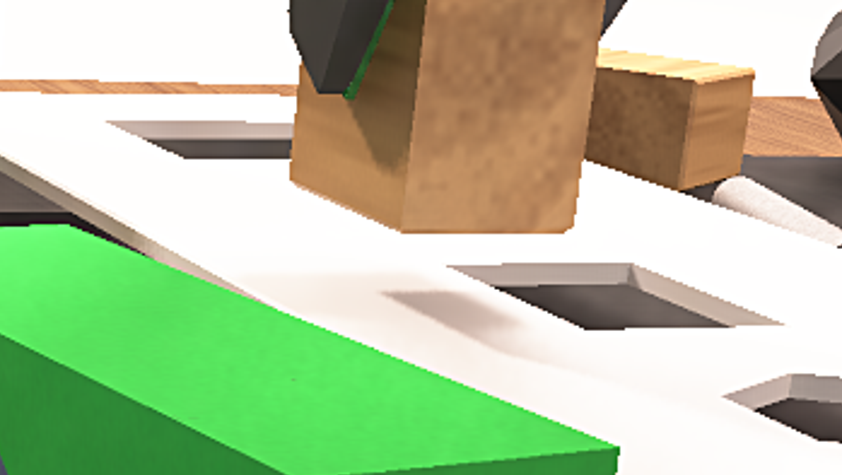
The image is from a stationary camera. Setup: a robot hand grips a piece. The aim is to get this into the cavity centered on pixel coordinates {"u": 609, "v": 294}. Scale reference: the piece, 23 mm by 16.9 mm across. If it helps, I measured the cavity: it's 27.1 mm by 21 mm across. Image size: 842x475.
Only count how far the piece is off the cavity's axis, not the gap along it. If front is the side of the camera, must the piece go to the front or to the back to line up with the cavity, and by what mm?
To the back, 9.0 mm.

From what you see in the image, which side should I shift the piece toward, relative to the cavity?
The right

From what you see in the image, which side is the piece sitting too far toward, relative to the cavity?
The left
